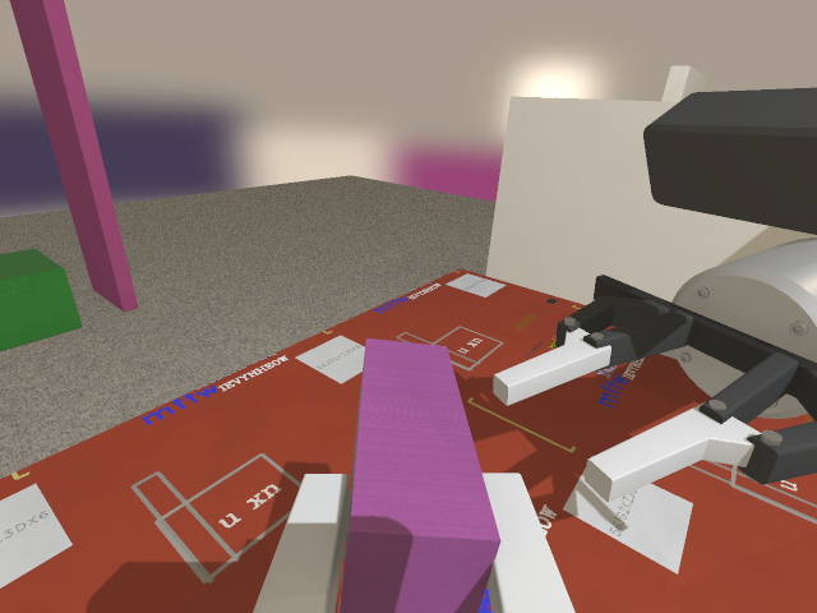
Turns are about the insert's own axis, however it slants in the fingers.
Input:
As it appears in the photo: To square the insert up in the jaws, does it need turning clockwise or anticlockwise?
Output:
anticlockwise
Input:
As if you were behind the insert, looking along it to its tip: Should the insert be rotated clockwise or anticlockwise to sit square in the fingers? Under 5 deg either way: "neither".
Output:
anticlockwise
